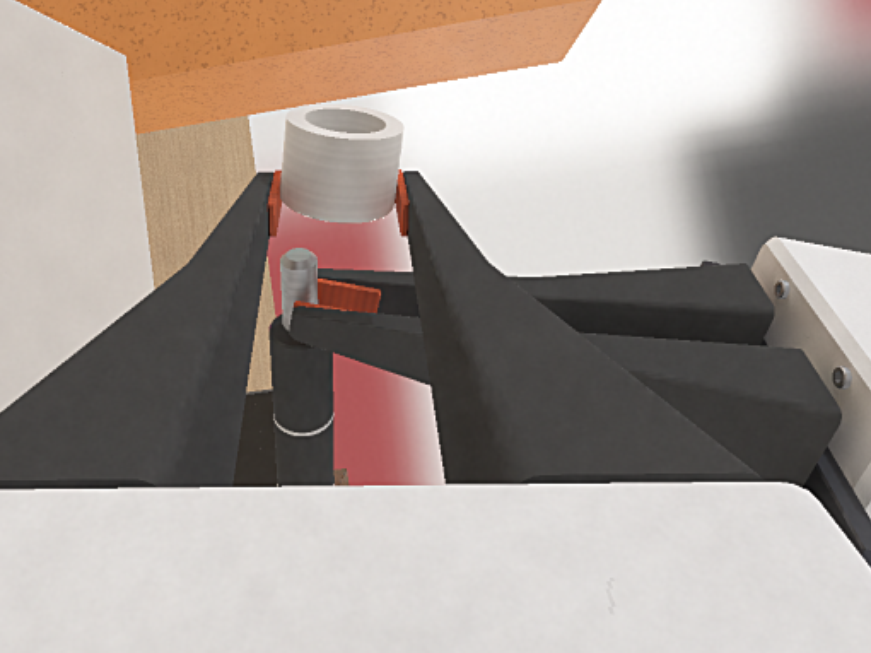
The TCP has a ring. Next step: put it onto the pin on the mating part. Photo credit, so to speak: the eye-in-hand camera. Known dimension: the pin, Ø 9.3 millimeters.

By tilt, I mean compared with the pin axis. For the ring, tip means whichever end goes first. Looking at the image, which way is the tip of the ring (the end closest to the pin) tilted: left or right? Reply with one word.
left
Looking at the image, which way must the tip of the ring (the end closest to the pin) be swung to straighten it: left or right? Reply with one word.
right
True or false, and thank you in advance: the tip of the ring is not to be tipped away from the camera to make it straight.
False
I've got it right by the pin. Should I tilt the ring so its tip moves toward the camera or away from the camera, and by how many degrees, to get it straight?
Tip away from the camera, 7°
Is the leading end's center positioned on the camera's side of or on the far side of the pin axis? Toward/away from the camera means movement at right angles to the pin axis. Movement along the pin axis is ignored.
Camera's side
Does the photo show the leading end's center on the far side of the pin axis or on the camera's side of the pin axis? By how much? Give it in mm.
3.9 mm to the camera's side
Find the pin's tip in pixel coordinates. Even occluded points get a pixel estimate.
(298, 254)
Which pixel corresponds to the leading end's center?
(336, 199)
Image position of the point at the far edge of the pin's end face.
(298, 247)
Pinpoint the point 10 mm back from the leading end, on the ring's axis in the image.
(341, 160)
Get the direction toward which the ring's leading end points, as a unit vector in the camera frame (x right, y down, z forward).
[-0.11, 0.94, 0.33]
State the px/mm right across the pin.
4.0
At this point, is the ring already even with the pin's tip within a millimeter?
No
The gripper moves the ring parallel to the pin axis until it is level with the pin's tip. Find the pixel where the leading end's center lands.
(337, 262)
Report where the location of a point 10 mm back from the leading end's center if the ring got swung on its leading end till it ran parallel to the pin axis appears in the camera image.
(336, 161)
